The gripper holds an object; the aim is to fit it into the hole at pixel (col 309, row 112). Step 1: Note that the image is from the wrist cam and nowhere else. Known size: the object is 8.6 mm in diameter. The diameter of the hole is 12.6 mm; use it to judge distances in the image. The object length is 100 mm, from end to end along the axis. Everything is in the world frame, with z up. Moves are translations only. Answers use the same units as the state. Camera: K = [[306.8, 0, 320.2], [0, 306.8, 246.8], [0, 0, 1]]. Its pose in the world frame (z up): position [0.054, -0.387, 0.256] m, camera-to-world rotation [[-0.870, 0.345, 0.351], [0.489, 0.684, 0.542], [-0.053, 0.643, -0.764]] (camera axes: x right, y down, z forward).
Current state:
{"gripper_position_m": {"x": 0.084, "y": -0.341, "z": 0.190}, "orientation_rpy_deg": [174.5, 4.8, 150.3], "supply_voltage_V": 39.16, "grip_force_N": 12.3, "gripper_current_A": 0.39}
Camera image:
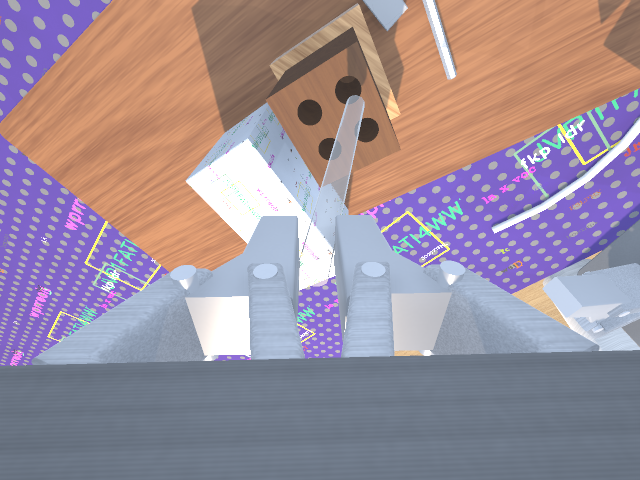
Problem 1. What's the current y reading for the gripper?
-0.341
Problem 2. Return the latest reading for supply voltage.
39.16 V
